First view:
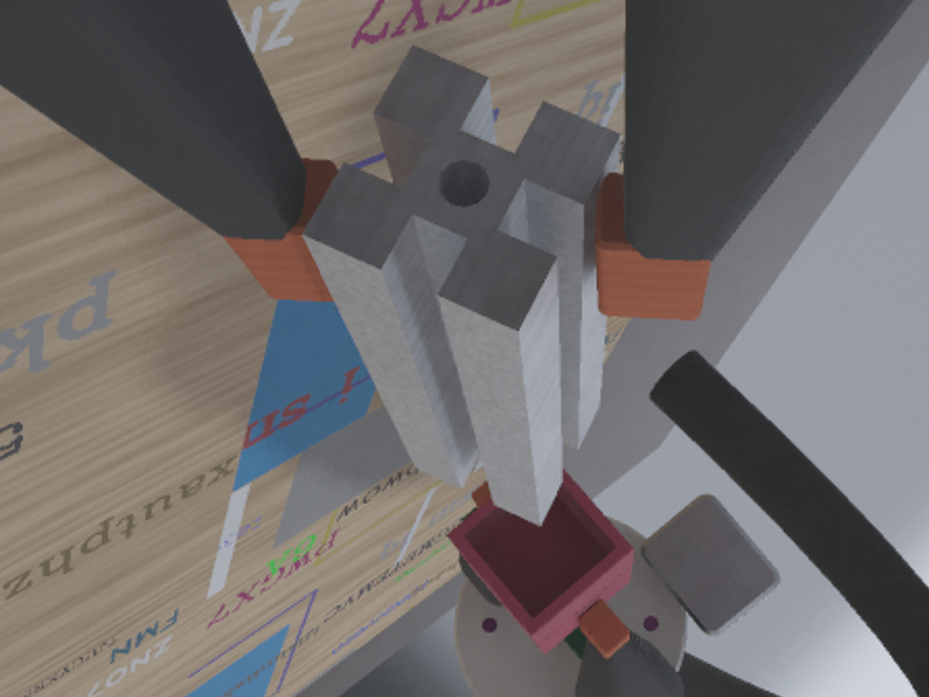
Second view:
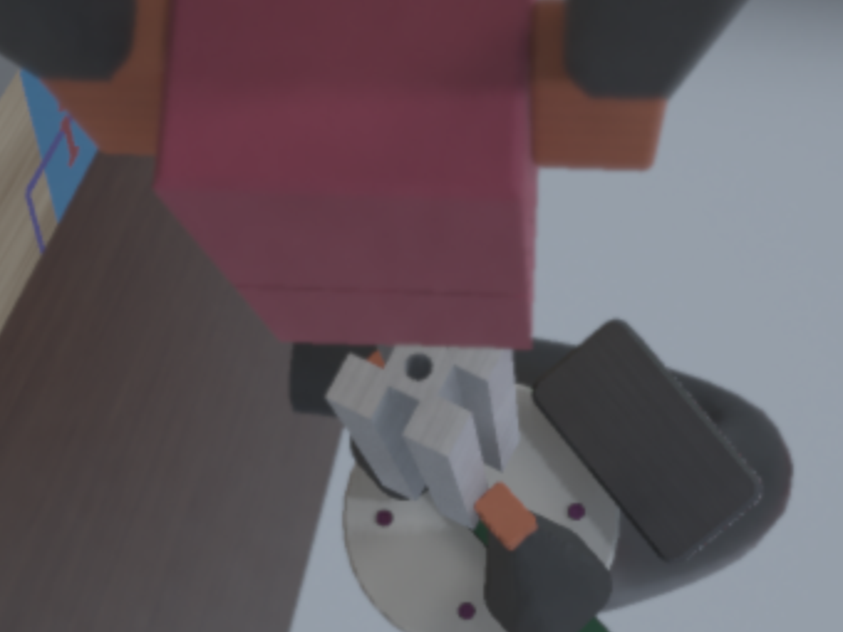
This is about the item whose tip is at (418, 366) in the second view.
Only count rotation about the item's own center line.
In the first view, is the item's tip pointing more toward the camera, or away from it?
Away
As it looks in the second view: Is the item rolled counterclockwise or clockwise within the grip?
Counterclockwise
